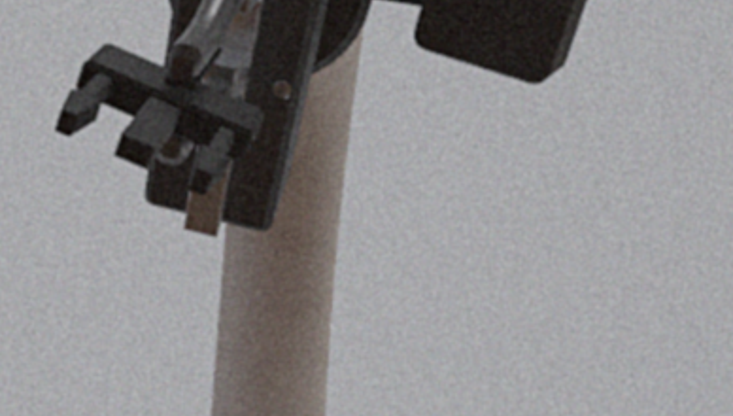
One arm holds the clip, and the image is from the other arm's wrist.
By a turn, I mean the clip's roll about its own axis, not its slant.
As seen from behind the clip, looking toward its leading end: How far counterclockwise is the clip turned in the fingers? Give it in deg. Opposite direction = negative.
+11
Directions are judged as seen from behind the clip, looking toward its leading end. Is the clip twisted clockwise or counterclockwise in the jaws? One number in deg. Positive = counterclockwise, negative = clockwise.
+11
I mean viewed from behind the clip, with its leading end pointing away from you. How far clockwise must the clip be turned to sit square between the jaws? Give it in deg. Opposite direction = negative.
+11
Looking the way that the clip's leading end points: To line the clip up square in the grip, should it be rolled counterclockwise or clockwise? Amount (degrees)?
Clockwise, 11°
